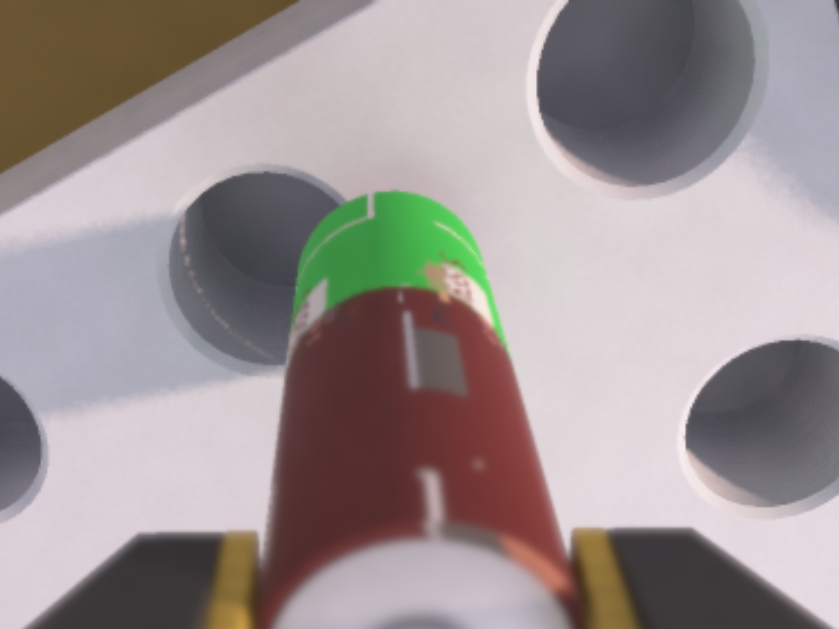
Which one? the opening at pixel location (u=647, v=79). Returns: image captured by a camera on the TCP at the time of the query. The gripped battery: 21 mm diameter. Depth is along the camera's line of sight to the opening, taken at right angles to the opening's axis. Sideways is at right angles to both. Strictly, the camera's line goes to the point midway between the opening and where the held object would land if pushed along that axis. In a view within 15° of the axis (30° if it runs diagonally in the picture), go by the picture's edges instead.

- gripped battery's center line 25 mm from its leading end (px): (398, 374)
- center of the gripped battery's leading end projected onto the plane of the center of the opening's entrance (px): (390, 264)
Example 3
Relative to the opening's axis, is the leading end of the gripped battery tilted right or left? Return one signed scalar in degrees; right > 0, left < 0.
-1
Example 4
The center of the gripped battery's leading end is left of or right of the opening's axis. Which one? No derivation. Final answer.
left
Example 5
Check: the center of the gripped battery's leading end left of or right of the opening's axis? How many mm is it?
left, 33.4 mm
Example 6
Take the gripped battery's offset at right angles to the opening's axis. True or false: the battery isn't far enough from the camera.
False
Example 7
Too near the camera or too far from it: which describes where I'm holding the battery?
Too far from it.
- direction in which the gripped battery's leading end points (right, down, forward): [-0.02, -0.53, 0.85]
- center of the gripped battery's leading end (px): (391, 284)
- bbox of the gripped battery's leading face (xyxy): [298, 190, 484, 370]
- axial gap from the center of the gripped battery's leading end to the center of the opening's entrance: 6.7 mm
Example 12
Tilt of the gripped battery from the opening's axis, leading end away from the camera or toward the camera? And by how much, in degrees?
toward, 1°
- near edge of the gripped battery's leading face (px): (353, 198)
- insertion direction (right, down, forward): [0.00, -0.52, 0.85]
